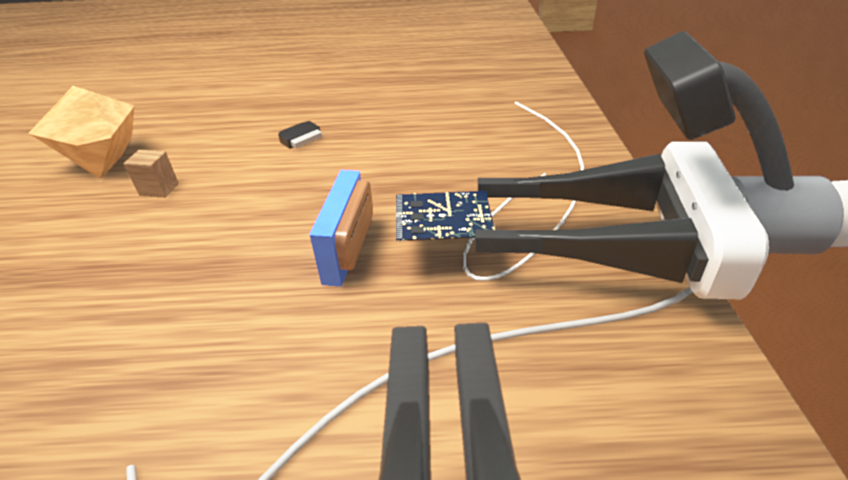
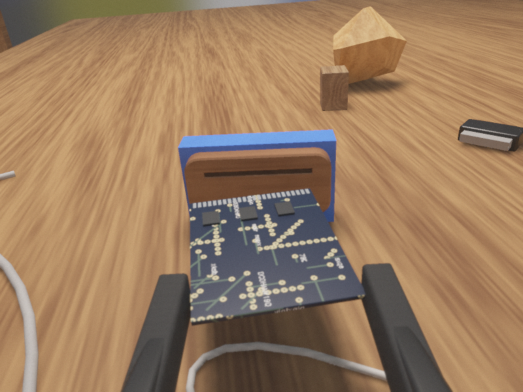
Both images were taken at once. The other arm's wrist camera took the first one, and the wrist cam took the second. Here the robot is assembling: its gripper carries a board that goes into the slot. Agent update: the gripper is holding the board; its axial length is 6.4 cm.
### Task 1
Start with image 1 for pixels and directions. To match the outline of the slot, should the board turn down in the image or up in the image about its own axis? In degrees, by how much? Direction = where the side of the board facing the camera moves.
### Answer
0 degrees
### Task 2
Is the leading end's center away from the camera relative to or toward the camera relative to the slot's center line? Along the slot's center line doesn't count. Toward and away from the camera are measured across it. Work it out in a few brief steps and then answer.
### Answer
Image 1: leading end at (396, 216), slot at (360, 214)
Image 2: leading end at (250, 197), slot at (257, 173)
Let g be the gap along the axis, d the offset away from image 1's camera, and s the offset downward in image 1
s ≈ -0.2 mm
In image 1 it looks 24.2 mm out along the axis: 0.97 g + 0.25 d = 24.2
In image 2 it looks -2.1 mm across the axis (right is positive): 0.86 d - 0.51 s = -2.1
Solving: g = 25.6 mm, d = -2.6 mm
=> toward
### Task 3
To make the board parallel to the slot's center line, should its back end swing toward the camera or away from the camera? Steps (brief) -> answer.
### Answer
If it were straight, the board would be seen about 79° from end-on
It's seen about 88° from end-on
Its back end leans 88 - 79 = 9° away from the camera, so its leading end points toward the camera
=> toward
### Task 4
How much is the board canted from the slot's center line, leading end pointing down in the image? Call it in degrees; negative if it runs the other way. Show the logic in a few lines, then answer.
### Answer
Leading end at (396, 216)
50 mm back along its center line: (470, 213)
If it were straight, that would be at (470, 221)
The difference has a component of 7.7 px up in the image
At about 1.5 px/mm, that's 7.7 / 1.5 = 5.1 mm
Its back end leans asin(5.1 / 50) = 6° that way, so its leading end points down in the image
=> 6
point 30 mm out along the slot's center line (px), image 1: (403, 217)
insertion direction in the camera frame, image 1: [-0.99, -0.06, 0.13]
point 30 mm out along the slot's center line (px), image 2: (255, 206)
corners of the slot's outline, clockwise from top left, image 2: (203, 173), (312, 168), (312, 173), (204, 177)
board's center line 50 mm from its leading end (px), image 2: (272, 277)
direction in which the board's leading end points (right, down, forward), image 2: [-0.15, -0.48, 0.86]
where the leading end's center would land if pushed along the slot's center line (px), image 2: (253, 169)
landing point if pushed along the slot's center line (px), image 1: (359, 214)
